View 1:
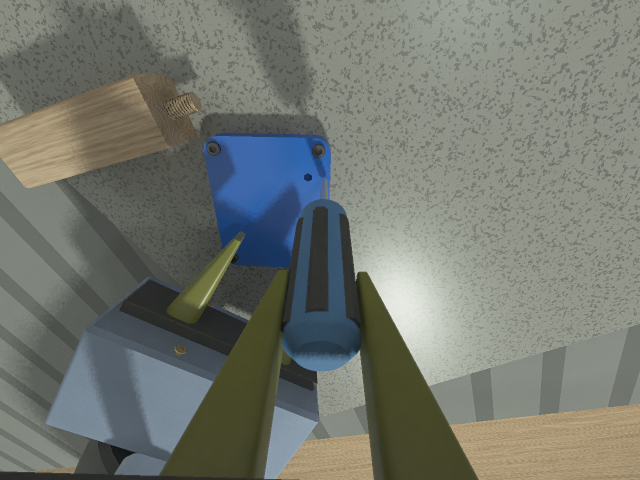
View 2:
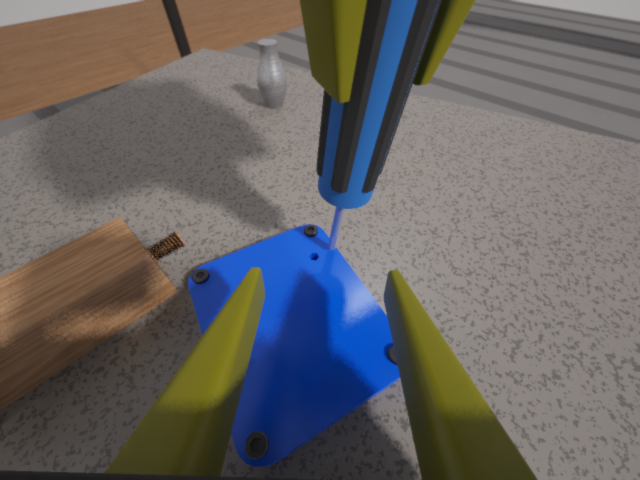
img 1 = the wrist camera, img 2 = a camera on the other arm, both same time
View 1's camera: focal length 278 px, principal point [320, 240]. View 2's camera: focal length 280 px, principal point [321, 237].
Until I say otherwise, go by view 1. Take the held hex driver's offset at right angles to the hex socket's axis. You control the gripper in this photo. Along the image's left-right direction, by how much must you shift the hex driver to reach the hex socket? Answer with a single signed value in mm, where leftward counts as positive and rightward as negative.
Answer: +8 mm
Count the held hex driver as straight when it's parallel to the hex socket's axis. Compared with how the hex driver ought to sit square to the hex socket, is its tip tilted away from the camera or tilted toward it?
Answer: Toward it
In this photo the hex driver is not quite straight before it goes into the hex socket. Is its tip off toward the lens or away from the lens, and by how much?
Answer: Toward the lens, 5°
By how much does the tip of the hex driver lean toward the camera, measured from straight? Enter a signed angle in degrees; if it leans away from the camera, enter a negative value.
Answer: 5°
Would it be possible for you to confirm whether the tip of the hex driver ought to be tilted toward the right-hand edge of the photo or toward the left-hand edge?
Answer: It ought to be tilted toward the right-hand edge.
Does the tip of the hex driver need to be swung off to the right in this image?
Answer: Yes.
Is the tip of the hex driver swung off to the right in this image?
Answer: No.
